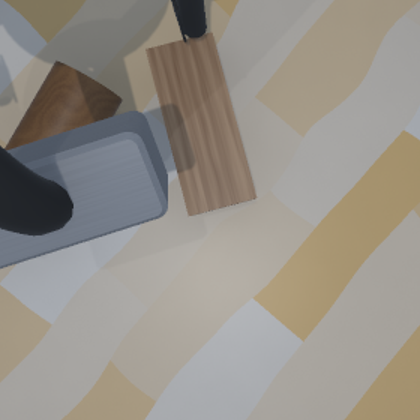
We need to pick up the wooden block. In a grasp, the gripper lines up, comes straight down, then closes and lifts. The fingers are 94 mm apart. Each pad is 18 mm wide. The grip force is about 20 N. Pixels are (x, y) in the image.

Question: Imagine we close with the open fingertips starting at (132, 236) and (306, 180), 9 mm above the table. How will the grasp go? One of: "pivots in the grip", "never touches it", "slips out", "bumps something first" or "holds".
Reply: holds
